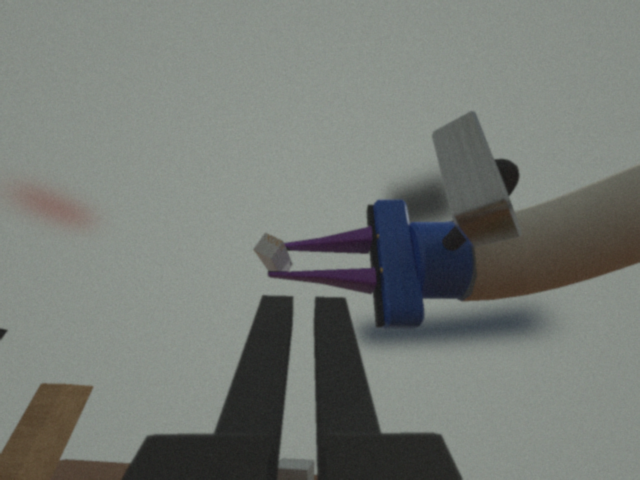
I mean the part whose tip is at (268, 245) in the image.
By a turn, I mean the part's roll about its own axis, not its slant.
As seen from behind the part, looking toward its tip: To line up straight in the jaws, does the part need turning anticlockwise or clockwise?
clockwise
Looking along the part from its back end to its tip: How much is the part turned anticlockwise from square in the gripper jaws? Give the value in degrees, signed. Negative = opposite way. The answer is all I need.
27
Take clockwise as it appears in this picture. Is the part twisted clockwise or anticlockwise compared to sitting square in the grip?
clockwise
